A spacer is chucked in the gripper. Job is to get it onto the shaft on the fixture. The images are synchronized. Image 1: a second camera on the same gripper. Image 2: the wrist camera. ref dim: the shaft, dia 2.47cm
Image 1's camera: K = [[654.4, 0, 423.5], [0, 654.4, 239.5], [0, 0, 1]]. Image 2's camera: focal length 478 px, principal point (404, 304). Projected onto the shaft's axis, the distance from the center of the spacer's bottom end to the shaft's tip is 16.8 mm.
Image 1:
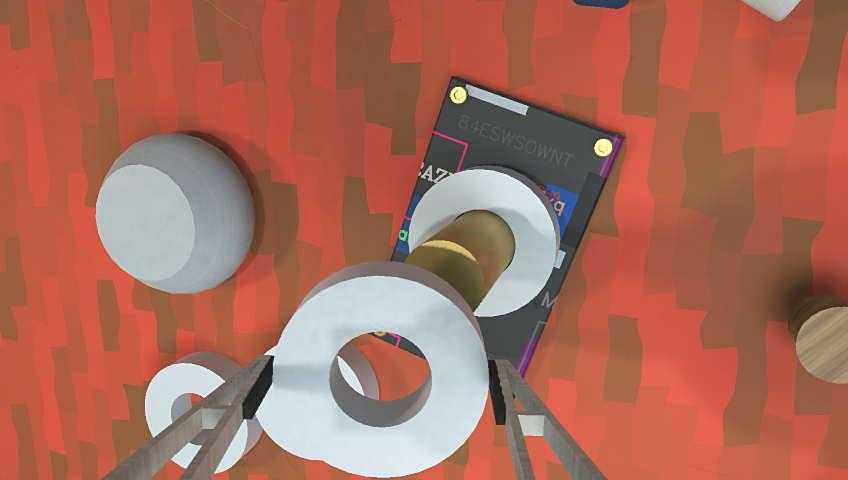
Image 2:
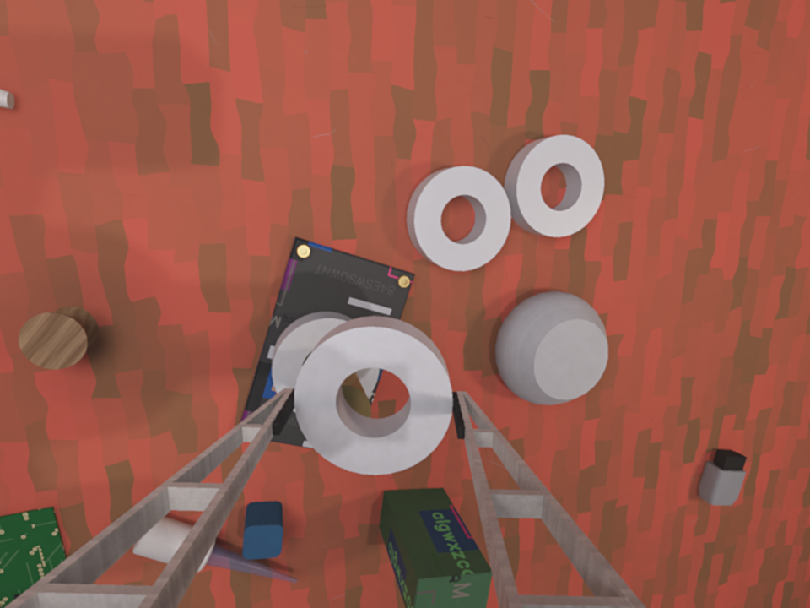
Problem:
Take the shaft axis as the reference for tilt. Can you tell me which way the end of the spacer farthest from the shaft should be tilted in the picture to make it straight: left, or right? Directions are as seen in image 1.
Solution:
Left
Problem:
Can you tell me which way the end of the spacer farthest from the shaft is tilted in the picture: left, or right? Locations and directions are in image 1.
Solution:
Right
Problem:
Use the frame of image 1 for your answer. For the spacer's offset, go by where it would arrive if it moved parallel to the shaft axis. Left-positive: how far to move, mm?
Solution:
-11.2 mm
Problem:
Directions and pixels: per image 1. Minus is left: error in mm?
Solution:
-11.2 mm
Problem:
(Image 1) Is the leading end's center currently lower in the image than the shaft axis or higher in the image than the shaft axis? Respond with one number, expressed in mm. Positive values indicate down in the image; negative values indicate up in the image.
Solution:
17.3
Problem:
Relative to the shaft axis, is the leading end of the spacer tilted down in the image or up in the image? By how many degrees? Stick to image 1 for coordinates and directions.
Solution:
0.3° up
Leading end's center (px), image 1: (384, 357)
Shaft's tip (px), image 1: (441, 282)
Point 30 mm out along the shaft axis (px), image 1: (408, 315)
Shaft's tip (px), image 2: (341, 413)
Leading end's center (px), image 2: (376, 386)
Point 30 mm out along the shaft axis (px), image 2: (353, 450)
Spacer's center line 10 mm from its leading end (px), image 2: (374, 397)
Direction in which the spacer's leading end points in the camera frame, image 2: [0.01, -0.22, 0.98]
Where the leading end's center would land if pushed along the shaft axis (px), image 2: (367, 370)
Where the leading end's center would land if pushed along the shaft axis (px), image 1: (404, 335)
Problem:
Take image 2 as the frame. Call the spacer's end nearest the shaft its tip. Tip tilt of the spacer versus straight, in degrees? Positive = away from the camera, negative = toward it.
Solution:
+5.8°
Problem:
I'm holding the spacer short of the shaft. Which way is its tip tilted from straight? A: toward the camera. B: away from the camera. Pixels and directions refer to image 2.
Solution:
B
